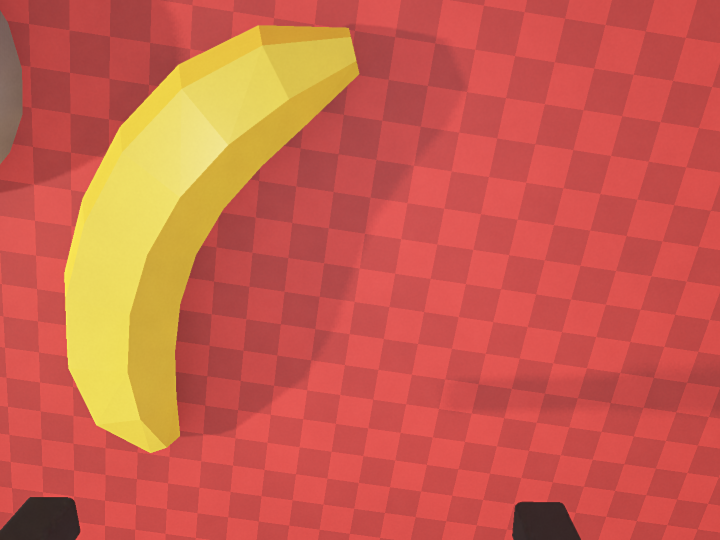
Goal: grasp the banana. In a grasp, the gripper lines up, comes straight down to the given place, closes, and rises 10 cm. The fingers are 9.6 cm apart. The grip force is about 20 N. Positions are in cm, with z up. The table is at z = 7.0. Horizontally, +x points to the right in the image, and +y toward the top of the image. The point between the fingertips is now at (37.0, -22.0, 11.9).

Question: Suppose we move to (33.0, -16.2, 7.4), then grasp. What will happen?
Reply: It's held firmly, and lifts cleanly.

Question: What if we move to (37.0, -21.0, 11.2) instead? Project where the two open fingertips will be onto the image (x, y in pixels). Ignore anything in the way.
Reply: (87, 455) and (509, 458)
